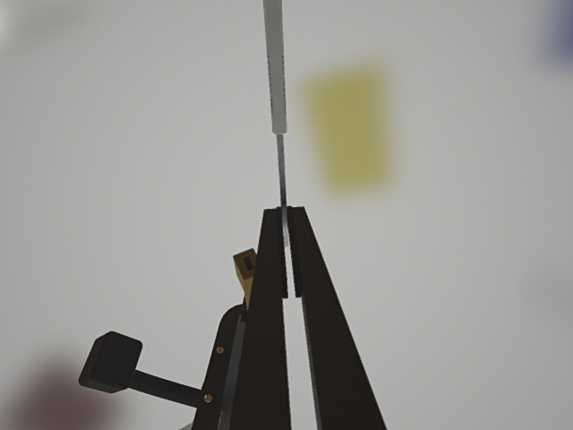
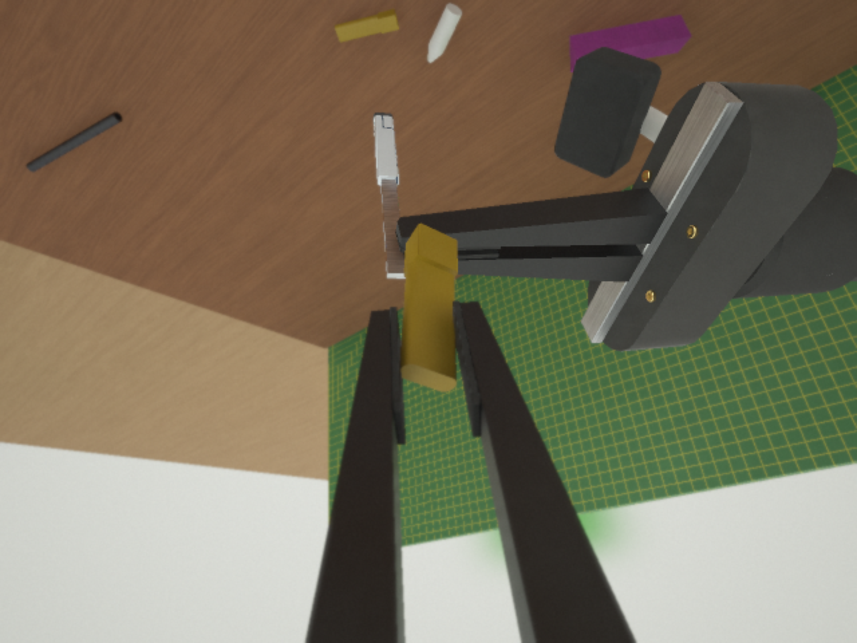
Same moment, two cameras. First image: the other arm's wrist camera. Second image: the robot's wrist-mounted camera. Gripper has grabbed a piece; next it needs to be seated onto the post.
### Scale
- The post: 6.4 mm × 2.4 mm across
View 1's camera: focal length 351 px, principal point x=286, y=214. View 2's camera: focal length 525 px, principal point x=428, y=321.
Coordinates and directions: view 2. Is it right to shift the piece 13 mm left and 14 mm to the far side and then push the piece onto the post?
No. Swing the piece's rear end 7° right and 3° to the far side, pivoting on its leading end. Roll it 21° counterclockwise, as seen from its rear end. Then make that move, and push it straight on.
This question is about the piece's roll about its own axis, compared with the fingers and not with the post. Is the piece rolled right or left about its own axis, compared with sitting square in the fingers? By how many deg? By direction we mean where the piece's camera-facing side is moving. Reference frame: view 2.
Right, 32°
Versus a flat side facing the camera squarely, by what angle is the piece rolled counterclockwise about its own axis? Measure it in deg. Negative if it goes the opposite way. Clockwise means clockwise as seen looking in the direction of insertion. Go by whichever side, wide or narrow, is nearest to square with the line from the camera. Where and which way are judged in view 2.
-28
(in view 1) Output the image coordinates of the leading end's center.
x=248, y=263
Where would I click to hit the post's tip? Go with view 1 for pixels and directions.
x=285, y=241
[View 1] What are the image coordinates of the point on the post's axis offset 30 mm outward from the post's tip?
x=288, y=281
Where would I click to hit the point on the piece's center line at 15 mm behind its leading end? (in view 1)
x=251, y=280
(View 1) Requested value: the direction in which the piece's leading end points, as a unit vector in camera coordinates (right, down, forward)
[0.00, -0.65, -0.76]
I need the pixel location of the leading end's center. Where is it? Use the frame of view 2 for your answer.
x=431, y=241
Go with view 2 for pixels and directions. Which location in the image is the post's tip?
x=396, y=275
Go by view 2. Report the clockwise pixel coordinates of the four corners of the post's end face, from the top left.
x=387, y=273, x=406, y=273, x=405, y=278, x=387, y=278
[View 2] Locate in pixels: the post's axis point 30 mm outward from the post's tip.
x=402, y=343
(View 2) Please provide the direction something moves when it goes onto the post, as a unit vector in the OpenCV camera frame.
[-0.10, -0.75, 0.65]
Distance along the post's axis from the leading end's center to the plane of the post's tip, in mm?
1 mm
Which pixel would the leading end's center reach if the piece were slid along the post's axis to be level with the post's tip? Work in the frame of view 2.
x=431, y=239
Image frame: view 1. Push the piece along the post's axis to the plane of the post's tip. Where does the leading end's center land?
x=248, y=261
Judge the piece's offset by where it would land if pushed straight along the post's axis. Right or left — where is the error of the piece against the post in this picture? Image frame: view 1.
Left
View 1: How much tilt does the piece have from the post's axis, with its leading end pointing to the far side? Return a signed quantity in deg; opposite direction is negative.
-7
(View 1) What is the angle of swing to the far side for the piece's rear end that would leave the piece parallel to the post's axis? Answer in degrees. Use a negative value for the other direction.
-7
